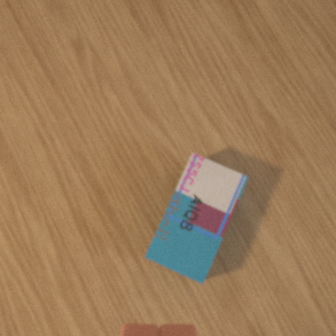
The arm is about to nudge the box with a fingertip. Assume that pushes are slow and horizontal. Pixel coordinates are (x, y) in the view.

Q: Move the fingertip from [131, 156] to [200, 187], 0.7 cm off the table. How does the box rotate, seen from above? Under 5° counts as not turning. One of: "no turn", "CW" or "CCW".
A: CW
